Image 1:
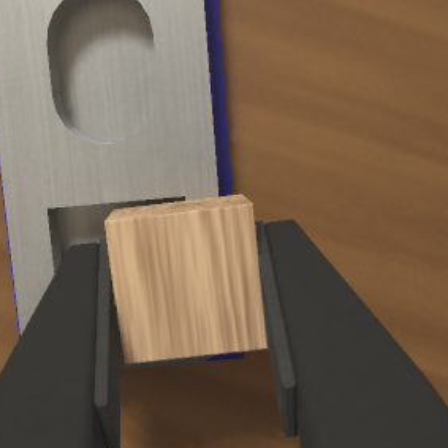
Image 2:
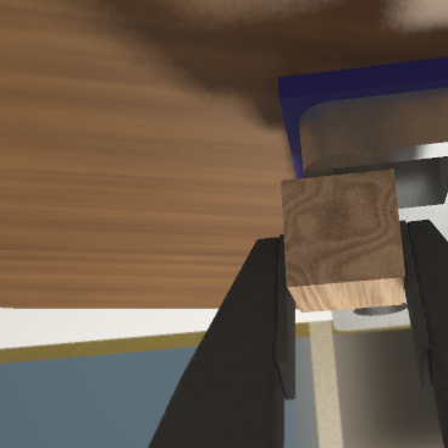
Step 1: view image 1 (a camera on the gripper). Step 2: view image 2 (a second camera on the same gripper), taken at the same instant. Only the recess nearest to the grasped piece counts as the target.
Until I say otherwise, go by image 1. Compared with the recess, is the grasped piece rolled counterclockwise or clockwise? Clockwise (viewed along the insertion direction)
counterclockwise
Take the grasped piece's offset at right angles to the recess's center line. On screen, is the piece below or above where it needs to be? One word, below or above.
above
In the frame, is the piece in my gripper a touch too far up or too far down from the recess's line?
up
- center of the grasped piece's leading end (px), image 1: (184, 264)
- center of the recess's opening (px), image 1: (122, 270)
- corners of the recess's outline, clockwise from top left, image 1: (47, 208), (184, 196), (196, 332), (61, 342)
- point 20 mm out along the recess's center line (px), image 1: (111, 293)
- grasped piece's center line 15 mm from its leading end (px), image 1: (186, 279)
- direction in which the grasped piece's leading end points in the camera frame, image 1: [0.05, -0.16, 0.99]
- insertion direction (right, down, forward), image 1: [0.07, -0.17, 0.98]
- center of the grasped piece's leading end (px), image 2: (340, 196)
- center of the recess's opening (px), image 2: (392, 187)
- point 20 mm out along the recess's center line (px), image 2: (405, 283)
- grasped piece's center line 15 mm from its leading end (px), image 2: (346, 267)
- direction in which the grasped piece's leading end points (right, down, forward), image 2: [-0.06, -0.95, 0.30]
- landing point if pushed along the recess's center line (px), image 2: (340, 194)
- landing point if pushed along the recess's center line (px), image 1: (184, 264)
